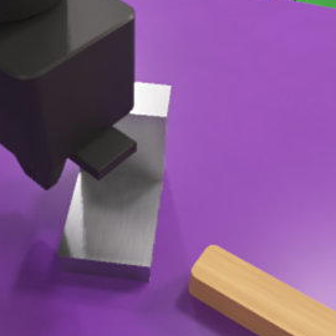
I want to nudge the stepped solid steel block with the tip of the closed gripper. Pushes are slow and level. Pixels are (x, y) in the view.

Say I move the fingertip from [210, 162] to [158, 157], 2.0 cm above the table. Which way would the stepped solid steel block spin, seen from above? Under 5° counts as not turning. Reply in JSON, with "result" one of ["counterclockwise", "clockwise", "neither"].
{"result": "counterclockwise"}
